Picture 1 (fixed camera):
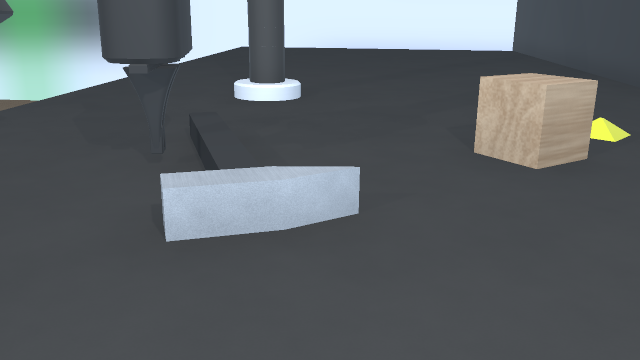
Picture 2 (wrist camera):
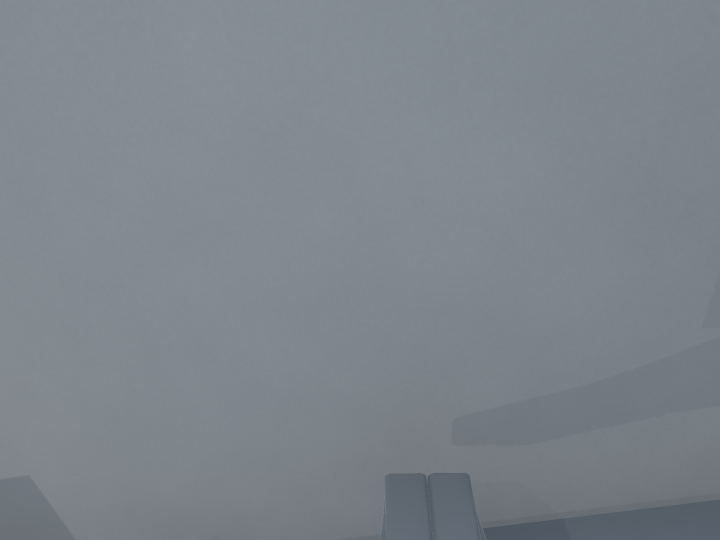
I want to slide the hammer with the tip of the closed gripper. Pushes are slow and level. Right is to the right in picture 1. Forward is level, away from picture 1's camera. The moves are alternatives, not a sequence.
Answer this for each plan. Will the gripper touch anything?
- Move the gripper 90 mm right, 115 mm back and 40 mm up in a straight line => No.
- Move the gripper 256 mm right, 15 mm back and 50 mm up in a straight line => Yes.
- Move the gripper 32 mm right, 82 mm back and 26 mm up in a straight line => No.
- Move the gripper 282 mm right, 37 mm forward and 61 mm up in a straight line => Yes.
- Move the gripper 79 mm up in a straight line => No.
